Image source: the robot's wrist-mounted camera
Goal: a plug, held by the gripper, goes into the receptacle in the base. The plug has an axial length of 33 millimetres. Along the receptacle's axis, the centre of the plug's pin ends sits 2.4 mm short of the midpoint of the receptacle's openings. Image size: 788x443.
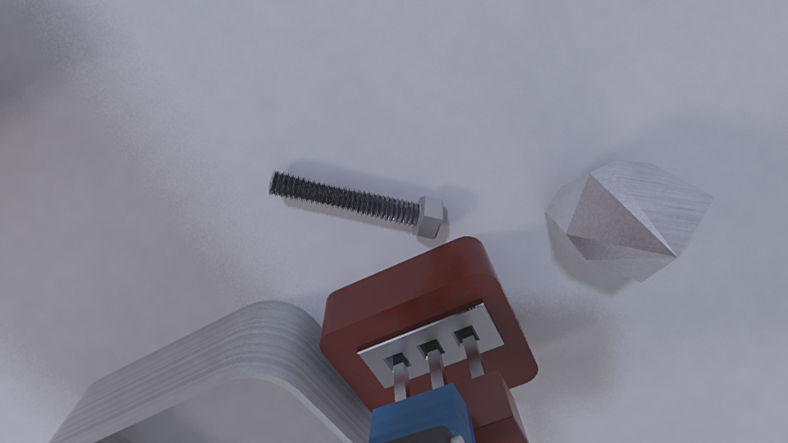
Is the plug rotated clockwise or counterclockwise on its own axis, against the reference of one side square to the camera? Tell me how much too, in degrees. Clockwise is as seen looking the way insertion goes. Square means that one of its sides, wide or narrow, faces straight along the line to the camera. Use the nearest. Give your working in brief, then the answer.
Across its leading end, its midline runs from (395, 369) to (475, 339)
Square to the camera, that would run from (391, 361) to (477, 347)
So it's rolled about 17° counterclockwise
So: Counterclockwise, 17 degrees
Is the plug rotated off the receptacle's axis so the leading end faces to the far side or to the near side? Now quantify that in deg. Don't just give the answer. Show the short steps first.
Leading end at (434, 354)
10 mm back along its center line: (438, 380)
If it were straight, that would be at (438, 380)
The difference has a component of 0.1 px to the far side
At about 2.3 px/mm, that's 0.1 / 2.3 = 0.0 mm
Its rear end leans asin(0.0 / 10) = 0° that way
So: 0 degrees
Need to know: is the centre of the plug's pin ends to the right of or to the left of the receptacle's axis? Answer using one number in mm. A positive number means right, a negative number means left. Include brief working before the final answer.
Leading end at (434, 354), receptacle at (430, 349)
Gap along the axis ≈ 2.4 mm
Pushed straight in, it lands at (433, 348)
Its miss has a component of 2.8 px right
Scale that way ≈ 3.11 px/mm
Offset = 2.8 / 3.11 = 0.9 mm
So: 0.9
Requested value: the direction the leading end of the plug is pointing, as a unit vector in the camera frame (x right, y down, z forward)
[-0.05, -0.49, 0.87]
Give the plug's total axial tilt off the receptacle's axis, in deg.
0 degrees
